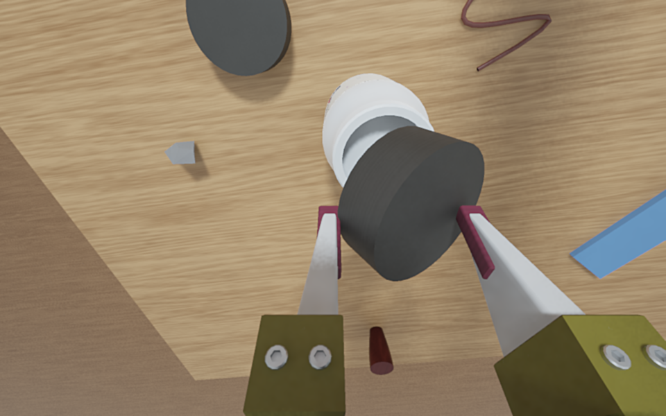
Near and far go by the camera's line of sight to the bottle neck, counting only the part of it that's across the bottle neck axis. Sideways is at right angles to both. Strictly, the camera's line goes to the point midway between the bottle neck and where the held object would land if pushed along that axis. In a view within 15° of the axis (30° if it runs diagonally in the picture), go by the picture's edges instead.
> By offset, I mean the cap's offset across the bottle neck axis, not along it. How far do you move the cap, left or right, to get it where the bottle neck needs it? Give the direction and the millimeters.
3 mm right
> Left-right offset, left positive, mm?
3 mm
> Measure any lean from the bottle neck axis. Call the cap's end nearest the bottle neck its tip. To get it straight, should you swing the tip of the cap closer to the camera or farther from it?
farther
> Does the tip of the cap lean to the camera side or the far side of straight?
It leans to the camera side, by 19°.
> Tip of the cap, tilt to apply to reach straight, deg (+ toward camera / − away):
-19°
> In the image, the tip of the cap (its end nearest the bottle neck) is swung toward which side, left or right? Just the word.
left
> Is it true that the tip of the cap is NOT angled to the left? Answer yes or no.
no
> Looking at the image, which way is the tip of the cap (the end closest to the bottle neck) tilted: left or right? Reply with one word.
left
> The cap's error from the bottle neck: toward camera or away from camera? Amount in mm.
Away from camera, 6 mm.
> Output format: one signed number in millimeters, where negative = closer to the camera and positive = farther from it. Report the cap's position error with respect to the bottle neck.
6
